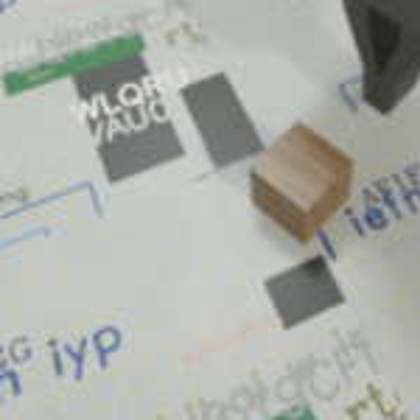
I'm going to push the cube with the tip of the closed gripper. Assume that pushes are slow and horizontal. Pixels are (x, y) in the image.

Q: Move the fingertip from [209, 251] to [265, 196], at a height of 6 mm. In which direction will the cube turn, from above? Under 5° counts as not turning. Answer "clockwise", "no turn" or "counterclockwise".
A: clockwise
